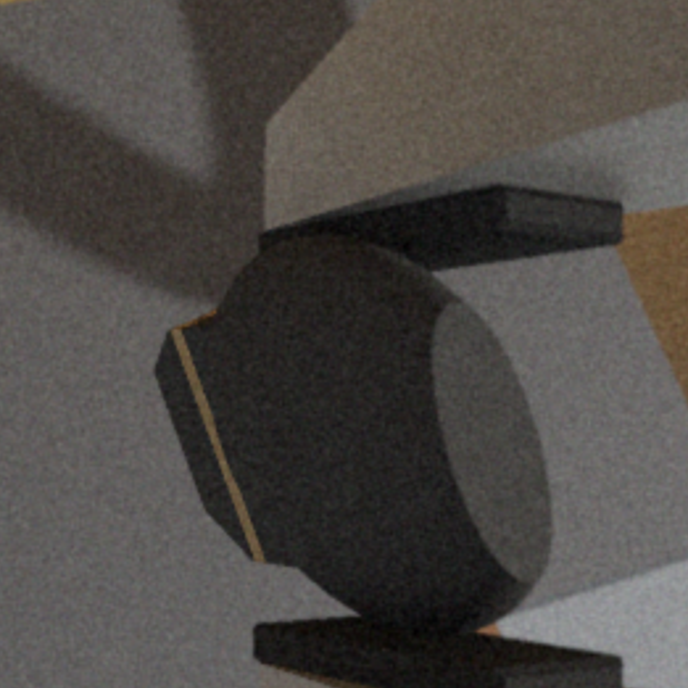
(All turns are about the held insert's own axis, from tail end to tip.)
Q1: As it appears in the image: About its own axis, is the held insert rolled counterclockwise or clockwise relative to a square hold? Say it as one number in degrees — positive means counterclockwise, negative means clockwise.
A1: 24.3

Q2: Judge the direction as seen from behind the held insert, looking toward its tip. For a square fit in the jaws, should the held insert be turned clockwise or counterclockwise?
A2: clockwise

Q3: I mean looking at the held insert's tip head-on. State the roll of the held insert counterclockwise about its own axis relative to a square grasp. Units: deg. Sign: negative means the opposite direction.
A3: -24.3
